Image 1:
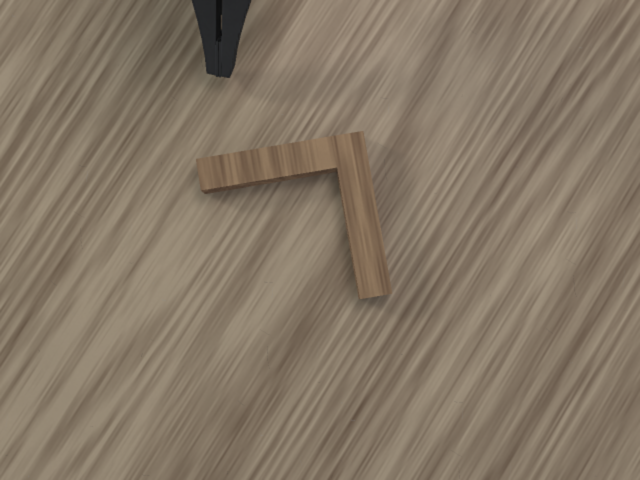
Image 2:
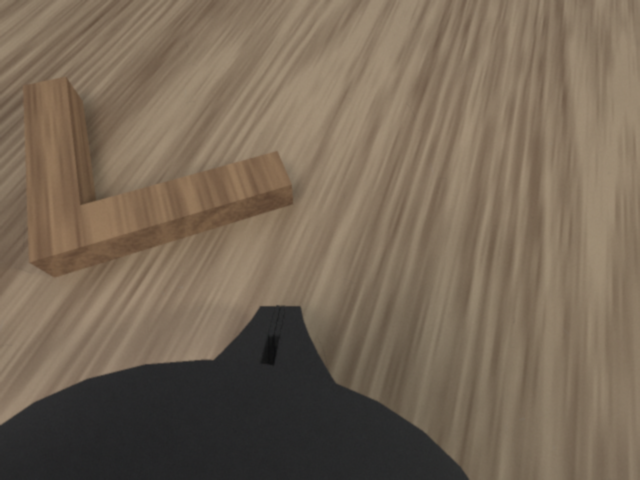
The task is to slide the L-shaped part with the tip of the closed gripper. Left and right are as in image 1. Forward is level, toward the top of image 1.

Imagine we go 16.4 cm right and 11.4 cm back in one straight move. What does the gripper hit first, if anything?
The L-shaped part
